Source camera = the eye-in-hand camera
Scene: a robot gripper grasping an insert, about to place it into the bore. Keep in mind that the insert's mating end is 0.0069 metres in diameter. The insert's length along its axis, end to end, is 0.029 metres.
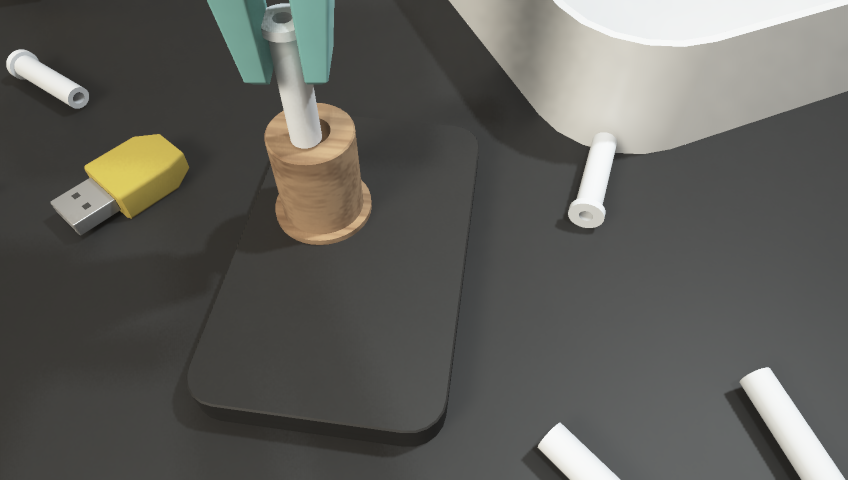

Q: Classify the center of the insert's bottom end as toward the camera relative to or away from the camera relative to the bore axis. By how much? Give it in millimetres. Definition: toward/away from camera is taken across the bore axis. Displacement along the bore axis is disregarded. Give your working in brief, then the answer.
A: Leading end at (306, 137), bore at (309, 131)
Gap along the axis ≈ 1.0 mm
Pushed straight in, it lands at (306, 140)
Its miss has a component of 8.9 px toward the camera
Scale that way ≈ 3.09 px/mm
Offset = 8.9 / 3.09 = 2.9 mm
Answer: 2.9 mm toward

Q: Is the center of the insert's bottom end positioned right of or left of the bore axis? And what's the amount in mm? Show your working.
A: Leading end at (306, 137), bore at (309, 131)
Gap along the axis ≈ 1.0 mm
Pushed straight in, it lands at (306, 140)
Its miss has a component of 4.6 px left
Scale that way ≈ 4.57 px/mm
Offset = 4.6 / 4.57 = 1.0 mm
Answer: 1.0 mm left

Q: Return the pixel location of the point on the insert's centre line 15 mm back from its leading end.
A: (295, 82)

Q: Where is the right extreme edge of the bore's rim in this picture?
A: (330, 127)

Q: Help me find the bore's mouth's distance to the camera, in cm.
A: 14.5 cm

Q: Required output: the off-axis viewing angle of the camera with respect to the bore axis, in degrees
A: 48

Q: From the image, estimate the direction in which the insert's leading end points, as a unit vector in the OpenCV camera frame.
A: [0.00, 0.61, 0.79]
